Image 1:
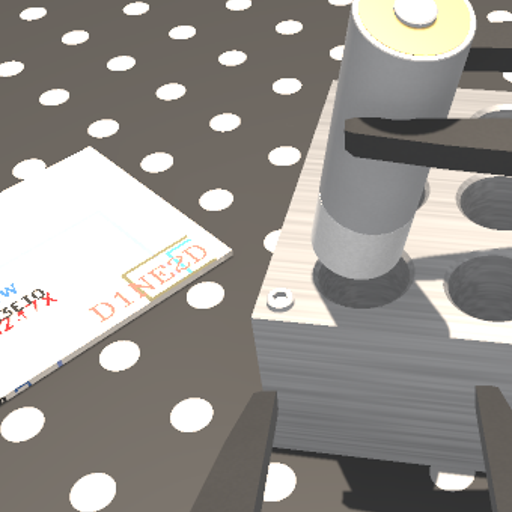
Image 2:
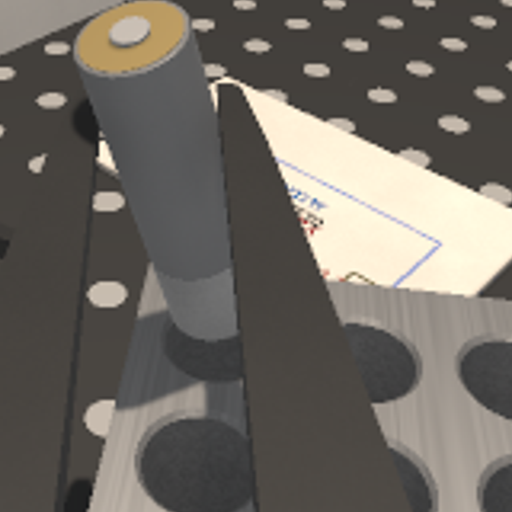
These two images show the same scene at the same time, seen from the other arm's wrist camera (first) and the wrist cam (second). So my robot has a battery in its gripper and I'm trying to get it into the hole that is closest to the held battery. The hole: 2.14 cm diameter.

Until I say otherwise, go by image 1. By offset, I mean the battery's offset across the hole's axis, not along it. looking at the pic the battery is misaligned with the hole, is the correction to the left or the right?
to the right
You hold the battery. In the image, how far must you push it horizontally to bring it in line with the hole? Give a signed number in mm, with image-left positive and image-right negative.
-1.1 mm
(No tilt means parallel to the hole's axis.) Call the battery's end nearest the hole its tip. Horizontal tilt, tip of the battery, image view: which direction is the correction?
Right
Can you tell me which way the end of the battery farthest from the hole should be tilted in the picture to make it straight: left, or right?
Left
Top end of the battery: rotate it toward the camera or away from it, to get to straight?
Away
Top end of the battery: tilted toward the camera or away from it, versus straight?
Toward
